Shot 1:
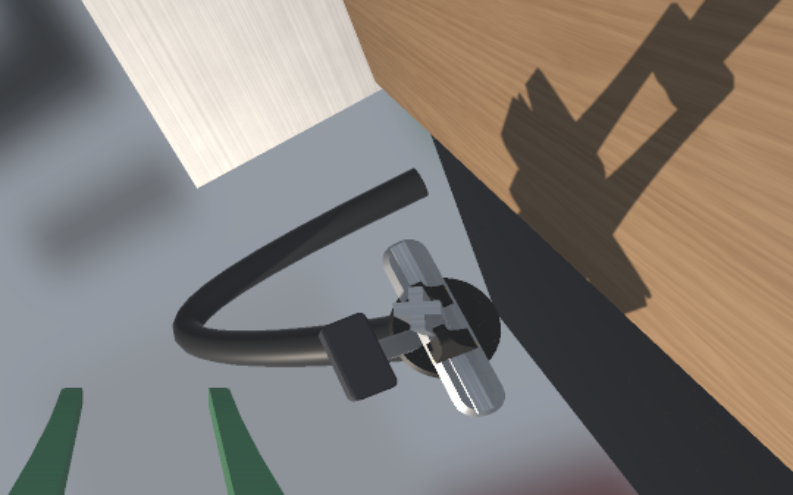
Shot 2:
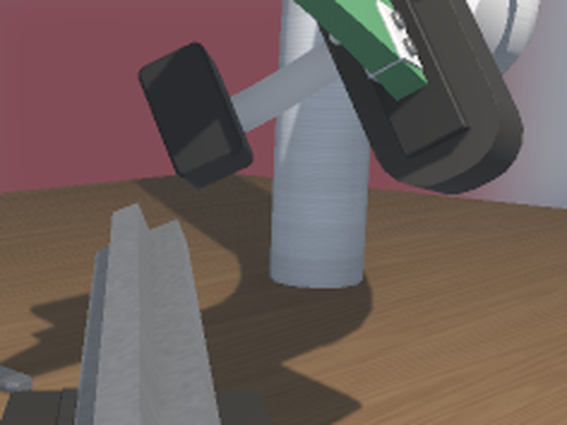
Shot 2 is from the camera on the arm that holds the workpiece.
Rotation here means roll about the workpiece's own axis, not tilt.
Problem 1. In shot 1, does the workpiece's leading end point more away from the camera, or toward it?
toward
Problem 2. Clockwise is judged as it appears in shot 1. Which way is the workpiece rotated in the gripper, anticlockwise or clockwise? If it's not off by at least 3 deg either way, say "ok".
clockwise
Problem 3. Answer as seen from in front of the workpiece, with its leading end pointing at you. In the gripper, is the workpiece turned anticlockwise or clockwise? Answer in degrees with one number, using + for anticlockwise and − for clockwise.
-22
